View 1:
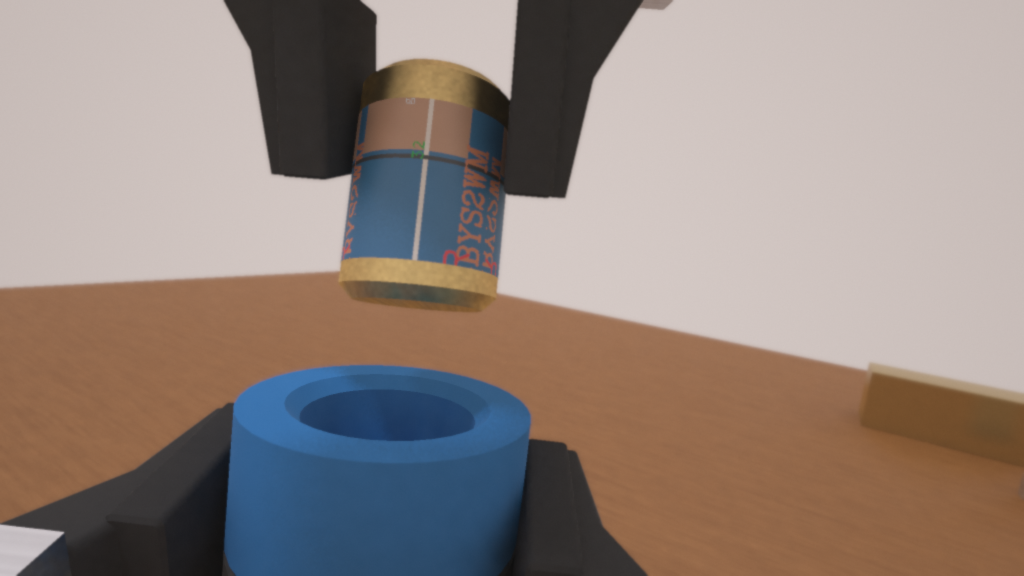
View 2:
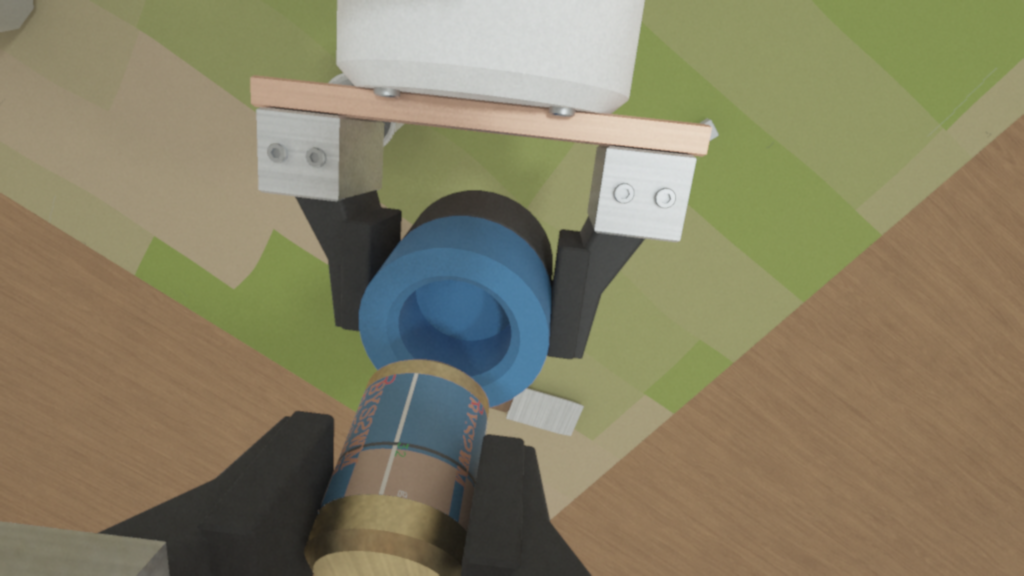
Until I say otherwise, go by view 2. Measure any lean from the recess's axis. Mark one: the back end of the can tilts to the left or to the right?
right
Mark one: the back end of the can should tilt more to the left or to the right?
left
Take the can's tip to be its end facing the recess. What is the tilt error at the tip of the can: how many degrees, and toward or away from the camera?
11° toward the camera
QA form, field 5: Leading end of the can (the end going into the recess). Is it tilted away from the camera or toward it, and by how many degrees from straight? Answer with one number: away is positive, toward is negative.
-11°
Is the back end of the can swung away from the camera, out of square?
Yes
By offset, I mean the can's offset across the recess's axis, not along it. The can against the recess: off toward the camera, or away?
away
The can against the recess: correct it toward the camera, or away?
toward the camera
